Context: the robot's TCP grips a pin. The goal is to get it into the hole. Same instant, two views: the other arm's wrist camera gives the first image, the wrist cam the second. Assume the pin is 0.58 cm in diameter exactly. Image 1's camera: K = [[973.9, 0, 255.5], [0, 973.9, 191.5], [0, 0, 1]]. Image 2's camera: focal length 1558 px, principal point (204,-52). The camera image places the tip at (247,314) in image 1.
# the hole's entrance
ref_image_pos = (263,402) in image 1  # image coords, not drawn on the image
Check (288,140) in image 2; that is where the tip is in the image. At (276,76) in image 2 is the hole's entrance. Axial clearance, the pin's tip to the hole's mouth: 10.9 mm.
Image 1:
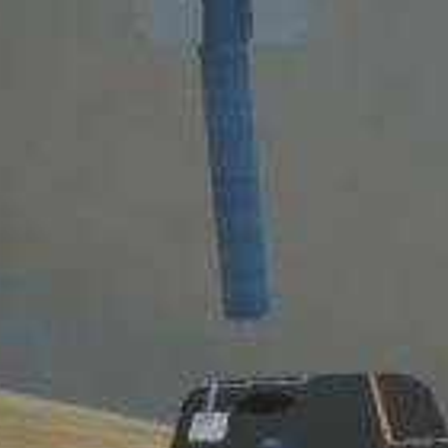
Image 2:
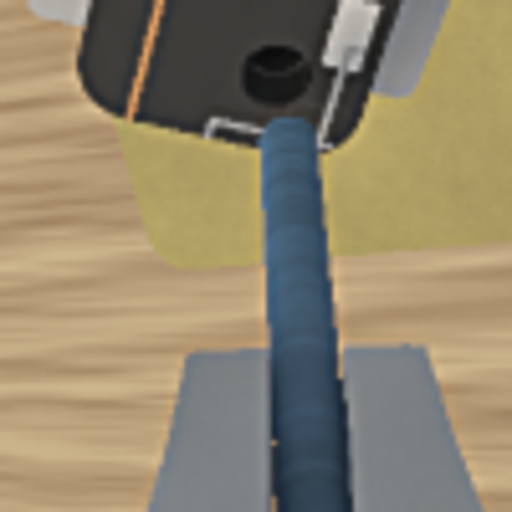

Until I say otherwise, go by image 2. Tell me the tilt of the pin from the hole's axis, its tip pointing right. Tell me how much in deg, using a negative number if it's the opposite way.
-1

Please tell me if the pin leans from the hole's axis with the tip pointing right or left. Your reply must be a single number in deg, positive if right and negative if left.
-1

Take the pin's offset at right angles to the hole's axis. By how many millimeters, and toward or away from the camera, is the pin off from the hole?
1 mm away from the camera.

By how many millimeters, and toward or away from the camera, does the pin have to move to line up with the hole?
1 mm toward the camera.

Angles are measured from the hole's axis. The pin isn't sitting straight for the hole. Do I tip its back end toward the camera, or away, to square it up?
Toward

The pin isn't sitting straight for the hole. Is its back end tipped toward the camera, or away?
Away
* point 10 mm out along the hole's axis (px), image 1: (258,323)
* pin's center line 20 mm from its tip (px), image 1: (232,150)
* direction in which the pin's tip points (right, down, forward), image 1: [0.09, 0.99, 0.11]
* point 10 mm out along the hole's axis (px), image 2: (278,127)
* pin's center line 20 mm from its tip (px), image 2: (297,271)
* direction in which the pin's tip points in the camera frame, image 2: [0.01, -0.47, 0.88]
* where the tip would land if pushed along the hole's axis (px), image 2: (286,84)
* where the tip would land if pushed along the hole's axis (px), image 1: (253,400)

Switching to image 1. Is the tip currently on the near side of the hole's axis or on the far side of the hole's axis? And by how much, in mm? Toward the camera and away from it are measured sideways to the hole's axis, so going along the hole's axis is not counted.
1 mm to the far side

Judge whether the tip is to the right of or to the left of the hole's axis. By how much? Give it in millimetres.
1 mm left
